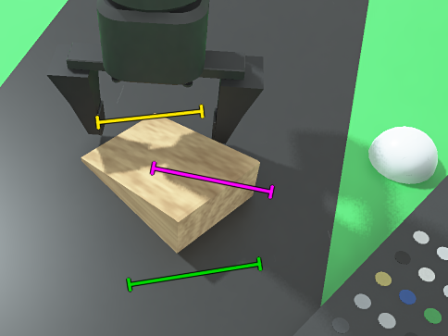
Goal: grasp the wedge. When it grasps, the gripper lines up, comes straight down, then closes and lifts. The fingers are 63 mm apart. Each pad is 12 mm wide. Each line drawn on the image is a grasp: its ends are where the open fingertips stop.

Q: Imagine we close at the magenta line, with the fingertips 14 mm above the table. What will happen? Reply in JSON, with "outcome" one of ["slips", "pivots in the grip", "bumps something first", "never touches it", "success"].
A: {"outcome": "bumps something first"}
